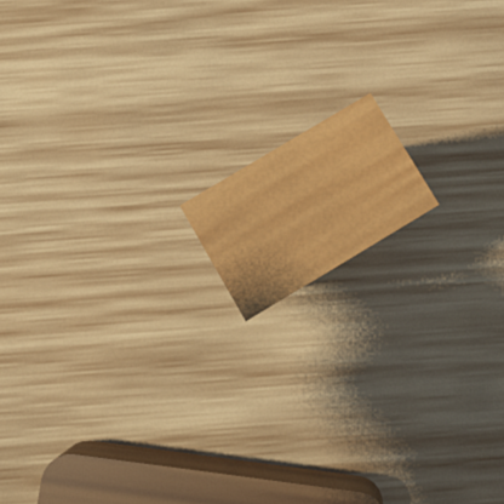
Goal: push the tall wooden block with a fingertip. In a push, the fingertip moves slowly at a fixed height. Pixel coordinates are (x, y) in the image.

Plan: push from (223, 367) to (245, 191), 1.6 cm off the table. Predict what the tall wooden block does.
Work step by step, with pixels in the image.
In the image, it goes mostly up.
The center of mass is at (318, 214). Projected to the push's height, it's at (322, 218).
The push's line passes left of the center of mass.
Pushing up, left of the center of mass, turns it clockwise.
Answer: It slides, and turns clockwise by about 30° (seen from above).
